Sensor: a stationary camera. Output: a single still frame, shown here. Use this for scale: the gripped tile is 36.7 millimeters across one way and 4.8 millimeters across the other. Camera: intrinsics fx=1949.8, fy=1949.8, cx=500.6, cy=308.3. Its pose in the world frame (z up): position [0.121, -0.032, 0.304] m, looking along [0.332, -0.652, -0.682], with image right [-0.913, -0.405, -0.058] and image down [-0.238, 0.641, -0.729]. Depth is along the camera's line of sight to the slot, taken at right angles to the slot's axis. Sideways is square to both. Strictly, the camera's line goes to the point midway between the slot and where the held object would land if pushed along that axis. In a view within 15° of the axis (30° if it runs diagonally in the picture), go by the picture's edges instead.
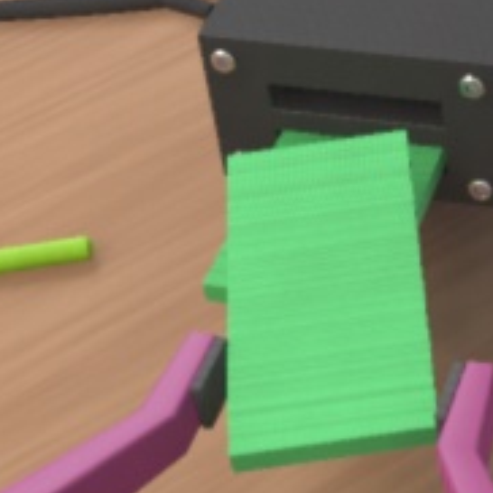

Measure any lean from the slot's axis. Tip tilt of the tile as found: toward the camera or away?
As found, the tip is tilted 8.5° away from the camera.
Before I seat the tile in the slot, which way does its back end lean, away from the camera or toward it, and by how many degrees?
Toward the camera, by 8.5 degrees.
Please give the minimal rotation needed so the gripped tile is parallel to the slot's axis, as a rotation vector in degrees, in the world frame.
[1, 0, -20]
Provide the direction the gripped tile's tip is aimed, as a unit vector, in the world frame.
[0.50, -0.87, 0.02]
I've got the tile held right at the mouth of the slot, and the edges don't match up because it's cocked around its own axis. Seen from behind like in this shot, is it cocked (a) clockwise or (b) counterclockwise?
b
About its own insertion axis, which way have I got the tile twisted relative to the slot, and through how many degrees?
Counterclockwise, through 2.3 degrees.
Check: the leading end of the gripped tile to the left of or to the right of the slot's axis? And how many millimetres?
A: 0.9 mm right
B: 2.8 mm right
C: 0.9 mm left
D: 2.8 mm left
D
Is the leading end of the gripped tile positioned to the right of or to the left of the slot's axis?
Left
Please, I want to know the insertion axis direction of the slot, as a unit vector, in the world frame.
[0.17, -0.99, 0.00]
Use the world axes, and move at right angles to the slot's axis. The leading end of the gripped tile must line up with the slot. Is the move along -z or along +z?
-z
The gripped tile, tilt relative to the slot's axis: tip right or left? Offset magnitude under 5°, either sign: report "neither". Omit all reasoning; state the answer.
Left
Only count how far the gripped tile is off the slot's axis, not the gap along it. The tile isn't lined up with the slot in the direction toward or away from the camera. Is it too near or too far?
Too near
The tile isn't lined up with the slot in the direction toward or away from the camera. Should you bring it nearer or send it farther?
Farther
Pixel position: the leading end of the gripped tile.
[318, 151]
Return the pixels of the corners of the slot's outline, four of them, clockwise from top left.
[268, 84], [440, 103], [443, 128], [272, 109]
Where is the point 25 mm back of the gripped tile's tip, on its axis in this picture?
[322, 231]
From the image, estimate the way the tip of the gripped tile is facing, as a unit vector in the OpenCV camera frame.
[-0.10, -0.69, 0.72]
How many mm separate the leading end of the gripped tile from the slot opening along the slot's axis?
23.4 mm
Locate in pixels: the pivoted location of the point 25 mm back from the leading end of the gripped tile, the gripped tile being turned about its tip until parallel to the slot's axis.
[278, 230]
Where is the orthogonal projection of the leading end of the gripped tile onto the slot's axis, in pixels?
[321, 174]
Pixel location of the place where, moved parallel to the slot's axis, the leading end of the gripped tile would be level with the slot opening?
[351, 83]
